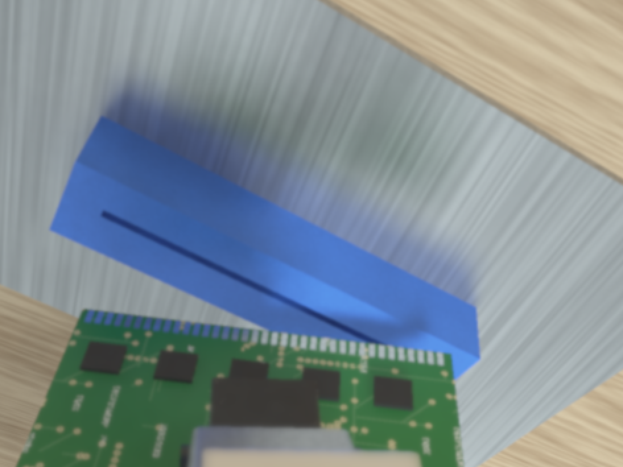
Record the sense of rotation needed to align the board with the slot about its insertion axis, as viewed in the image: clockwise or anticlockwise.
clockwise

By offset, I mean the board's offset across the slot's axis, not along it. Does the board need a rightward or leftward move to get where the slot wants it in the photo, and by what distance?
Leftward, 1.3 mm

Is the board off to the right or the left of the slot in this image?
The right

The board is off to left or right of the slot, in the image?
Right

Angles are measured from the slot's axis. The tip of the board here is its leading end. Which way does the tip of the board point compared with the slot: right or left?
Left

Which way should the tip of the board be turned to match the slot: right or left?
Right

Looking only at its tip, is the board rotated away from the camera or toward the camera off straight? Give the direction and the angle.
Away from the camera, 3°

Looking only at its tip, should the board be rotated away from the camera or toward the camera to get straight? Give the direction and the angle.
Toward the camera, 3°

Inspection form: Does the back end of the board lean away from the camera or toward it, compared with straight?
The back end leans 3° toward the camera.
